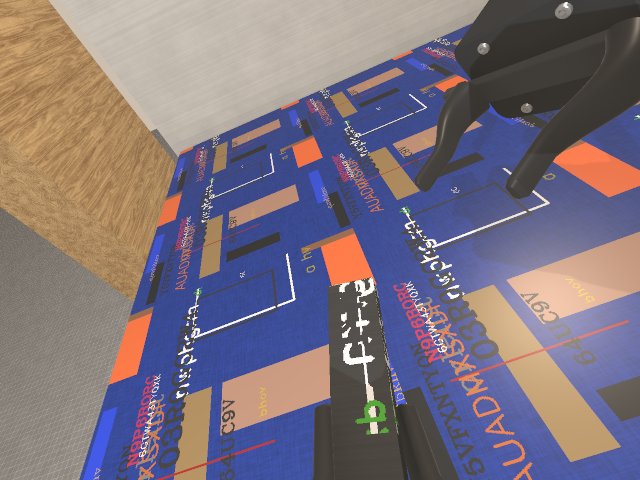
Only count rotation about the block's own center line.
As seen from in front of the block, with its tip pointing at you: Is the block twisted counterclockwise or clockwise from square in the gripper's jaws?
clockwise

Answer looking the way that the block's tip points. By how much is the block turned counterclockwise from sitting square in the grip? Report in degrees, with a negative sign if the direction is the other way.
+19
